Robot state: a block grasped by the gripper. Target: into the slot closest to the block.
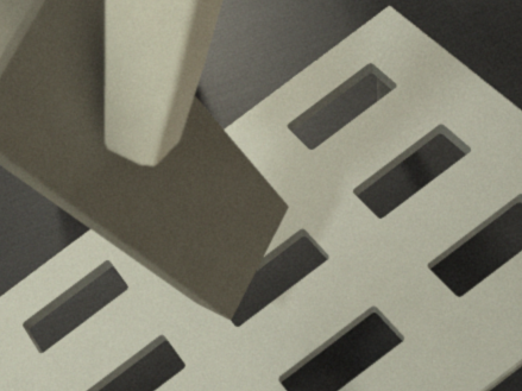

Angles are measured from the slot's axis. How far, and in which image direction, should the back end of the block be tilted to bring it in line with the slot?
11° to the right
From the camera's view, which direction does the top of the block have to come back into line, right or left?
Right
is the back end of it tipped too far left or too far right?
left
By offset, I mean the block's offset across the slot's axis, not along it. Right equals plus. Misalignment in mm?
-3.1 mm
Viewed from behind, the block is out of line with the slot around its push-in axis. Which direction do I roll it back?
Clockwise
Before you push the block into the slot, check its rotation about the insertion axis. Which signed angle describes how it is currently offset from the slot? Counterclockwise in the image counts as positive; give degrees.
+24°
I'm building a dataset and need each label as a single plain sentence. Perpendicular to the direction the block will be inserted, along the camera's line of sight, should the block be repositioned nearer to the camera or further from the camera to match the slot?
It should be repositioned further from the camera.
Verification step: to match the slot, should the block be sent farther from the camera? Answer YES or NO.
YES
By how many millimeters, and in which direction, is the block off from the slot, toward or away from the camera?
3.1 mm toward the camera
